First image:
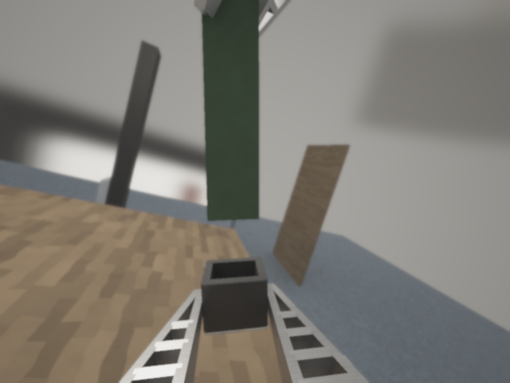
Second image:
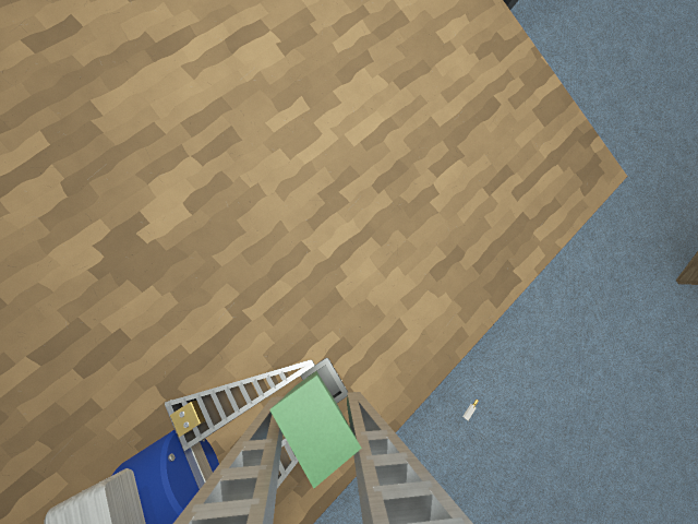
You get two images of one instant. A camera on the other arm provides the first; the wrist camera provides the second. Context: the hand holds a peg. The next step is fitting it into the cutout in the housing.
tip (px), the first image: (233, 216)
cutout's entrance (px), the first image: (234, 269)
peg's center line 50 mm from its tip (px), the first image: (231, 108)
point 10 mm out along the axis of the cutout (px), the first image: (233, 251)
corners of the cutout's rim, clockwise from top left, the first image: (212, 263), (255, 260), (258, 275), (209, 279)
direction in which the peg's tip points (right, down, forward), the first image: [0.00, 1.00, 0.10]
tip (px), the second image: (315, 393)
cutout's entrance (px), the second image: (324, 384)
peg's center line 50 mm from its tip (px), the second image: (315, 402)
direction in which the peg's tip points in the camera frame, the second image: [-0.11, 0.34, 0.94]
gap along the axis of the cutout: 30 mm
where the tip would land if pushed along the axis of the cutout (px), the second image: (318, 389)
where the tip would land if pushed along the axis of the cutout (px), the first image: (234, 274)
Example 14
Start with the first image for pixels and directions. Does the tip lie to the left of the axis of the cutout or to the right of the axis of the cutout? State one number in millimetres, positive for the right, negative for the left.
0
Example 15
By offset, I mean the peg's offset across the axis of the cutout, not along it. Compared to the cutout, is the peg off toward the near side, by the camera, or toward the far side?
Toward the near side, 5 mm.
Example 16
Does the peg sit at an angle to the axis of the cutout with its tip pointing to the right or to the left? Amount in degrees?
left, 1 degree
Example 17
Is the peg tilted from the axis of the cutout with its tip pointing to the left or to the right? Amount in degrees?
left, 1 degree
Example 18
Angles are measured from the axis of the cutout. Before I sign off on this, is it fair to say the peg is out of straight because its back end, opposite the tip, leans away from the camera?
Yes
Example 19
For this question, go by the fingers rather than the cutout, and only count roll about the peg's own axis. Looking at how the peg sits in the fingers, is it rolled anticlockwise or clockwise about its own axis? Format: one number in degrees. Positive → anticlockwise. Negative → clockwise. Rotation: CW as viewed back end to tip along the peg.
32
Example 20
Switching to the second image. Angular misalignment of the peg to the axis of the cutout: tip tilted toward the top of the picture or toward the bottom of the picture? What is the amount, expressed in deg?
down, 1 degree
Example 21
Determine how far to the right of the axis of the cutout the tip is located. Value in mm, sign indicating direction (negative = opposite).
-5
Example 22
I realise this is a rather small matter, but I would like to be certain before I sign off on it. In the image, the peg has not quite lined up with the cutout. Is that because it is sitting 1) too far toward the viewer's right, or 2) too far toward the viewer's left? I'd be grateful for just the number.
2
